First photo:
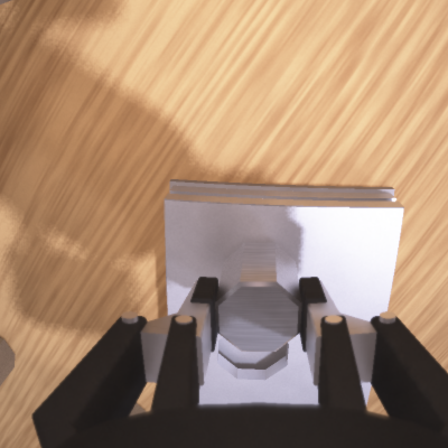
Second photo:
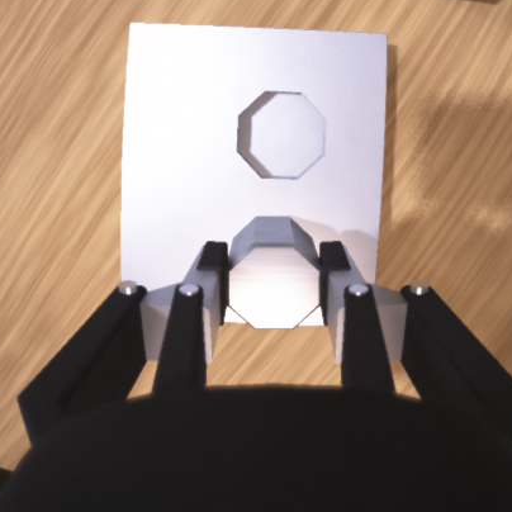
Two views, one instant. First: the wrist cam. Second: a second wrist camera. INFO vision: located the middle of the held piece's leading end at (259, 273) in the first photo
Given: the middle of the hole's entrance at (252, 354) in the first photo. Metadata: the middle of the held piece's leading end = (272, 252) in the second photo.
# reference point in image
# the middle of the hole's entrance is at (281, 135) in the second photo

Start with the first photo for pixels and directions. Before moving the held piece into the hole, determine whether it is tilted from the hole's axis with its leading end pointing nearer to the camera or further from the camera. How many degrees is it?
Further, 1 degree
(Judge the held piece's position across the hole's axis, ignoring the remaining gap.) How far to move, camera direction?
42.2 mm away from the camera.
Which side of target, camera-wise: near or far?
Near.
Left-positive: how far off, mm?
-2.7 mm
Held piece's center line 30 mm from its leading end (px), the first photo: (258, 311)
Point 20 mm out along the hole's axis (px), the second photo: (282, 138)
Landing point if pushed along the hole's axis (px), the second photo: (272, 252)
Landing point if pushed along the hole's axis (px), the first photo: (259, 272)
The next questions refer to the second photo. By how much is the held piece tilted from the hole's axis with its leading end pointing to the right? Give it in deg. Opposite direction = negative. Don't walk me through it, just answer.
-1
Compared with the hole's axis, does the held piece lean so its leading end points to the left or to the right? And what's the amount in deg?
Left, 1 degree
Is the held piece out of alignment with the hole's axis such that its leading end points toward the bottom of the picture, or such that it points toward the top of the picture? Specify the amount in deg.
Up, 1 degree
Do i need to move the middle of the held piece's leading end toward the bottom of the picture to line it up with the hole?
No
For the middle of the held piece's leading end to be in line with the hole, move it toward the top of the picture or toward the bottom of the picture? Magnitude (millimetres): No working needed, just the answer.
Up, 42.1 mm
